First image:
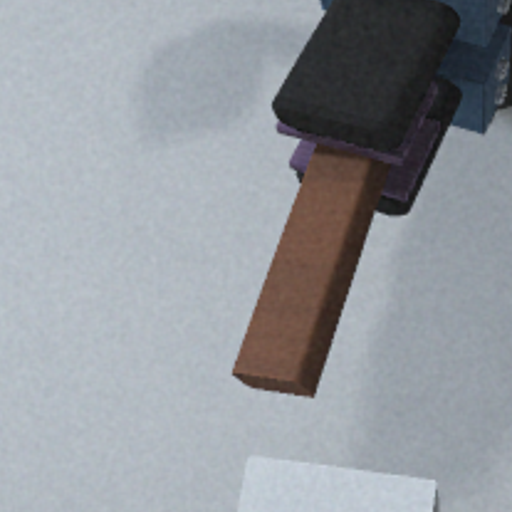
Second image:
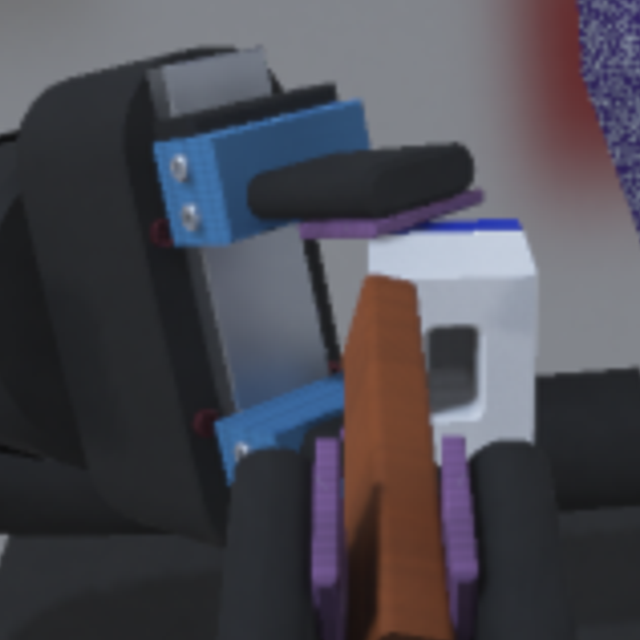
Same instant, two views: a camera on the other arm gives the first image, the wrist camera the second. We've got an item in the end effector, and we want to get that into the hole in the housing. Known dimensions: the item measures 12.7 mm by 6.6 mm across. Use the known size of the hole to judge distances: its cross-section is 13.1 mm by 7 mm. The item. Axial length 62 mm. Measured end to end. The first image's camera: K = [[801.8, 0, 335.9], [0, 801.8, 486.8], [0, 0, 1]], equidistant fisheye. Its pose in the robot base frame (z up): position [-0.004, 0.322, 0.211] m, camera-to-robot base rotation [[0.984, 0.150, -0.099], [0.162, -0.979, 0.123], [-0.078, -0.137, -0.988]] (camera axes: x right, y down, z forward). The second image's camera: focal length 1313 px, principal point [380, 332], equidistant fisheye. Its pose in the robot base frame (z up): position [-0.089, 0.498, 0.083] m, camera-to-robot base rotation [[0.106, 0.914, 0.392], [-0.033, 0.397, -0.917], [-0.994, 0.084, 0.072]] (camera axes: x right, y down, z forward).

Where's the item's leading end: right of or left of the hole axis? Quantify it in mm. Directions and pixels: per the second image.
left, 8.8 mm
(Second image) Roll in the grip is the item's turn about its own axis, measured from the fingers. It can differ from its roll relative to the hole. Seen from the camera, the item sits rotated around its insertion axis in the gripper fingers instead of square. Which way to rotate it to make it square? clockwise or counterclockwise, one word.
counterclockwise
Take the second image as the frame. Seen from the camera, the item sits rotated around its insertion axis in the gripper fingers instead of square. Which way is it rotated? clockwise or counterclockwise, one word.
clockwise
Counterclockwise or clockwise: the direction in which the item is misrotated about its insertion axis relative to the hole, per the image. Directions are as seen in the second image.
clockwise
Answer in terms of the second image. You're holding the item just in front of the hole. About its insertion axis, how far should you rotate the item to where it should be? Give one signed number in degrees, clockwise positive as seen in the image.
-16°
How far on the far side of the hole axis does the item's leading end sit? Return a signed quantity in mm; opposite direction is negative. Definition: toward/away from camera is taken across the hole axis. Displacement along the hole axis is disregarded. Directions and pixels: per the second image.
-13.4
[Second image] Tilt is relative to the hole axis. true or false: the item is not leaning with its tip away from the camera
true
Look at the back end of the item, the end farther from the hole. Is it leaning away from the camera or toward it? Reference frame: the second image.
Away
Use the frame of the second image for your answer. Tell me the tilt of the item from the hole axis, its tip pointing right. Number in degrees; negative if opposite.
0
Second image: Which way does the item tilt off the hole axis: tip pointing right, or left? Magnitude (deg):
0°
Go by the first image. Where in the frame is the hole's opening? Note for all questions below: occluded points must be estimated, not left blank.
[350, 481]
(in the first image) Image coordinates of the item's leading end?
[272, 385]
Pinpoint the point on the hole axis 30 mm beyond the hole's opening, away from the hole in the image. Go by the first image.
[379, 307]
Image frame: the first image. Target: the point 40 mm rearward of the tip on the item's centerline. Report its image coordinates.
[347, 169]
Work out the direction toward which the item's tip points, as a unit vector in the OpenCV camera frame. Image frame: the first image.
[-0.29, 0.94, -0.16]
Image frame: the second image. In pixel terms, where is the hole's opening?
[453, 373]
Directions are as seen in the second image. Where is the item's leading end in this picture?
[379, 321]
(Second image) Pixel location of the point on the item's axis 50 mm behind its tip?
[395, 597]
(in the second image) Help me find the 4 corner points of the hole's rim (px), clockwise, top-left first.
[426, 330], [480, 328], [480, 416], [428, 418]
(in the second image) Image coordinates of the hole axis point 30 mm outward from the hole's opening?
[470, 485]
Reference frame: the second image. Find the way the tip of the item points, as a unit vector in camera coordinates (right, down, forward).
[-0.03, -0.51, 0.86]
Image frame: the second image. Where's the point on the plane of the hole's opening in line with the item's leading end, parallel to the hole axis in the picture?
[378, 287]
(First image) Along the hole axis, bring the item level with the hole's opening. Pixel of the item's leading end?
[258, 457]
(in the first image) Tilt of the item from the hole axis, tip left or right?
left
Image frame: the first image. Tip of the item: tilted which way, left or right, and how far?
7° to the left
